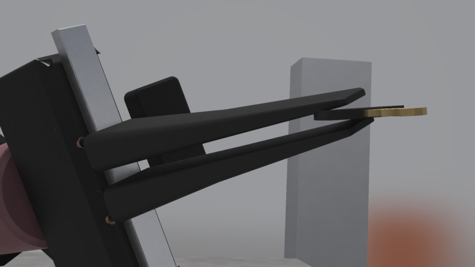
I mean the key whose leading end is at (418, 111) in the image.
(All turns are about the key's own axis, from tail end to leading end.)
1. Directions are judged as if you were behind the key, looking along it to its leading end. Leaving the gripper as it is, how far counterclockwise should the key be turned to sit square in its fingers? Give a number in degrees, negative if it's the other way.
-16

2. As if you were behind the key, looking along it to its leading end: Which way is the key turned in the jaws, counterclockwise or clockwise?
counterclockwise
